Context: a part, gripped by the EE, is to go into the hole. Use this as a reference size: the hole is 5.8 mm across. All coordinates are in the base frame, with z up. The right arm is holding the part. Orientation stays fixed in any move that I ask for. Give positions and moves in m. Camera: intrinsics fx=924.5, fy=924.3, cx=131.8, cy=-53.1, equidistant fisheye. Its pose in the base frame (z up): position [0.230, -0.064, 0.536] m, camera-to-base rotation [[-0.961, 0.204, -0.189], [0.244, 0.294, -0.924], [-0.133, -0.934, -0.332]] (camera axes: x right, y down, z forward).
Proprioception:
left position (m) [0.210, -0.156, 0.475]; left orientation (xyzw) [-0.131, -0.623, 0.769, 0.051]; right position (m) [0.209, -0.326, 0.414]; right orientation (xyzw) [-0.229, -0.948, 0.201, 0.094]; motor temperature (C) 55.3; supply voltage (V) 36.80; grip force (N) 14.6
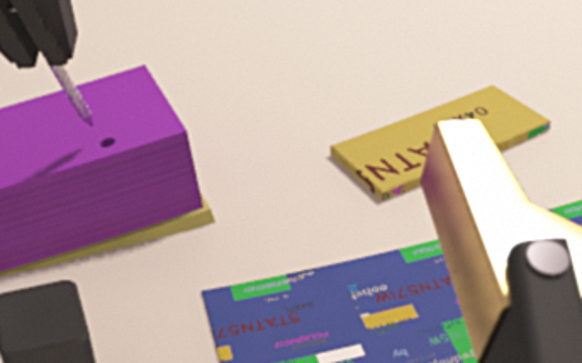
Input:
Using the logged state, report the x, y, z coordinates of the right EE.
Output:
[0.209, -0.326, 0.414]

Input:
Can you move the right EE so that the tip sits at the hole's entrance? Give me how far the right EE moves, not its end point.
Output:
[-0.004, 0.002, -0.007]

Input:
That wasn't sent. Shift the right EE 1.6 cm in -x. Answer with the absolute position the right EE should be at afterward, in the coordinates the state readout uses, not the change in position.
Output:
[0.193, -0.326, 0.414]
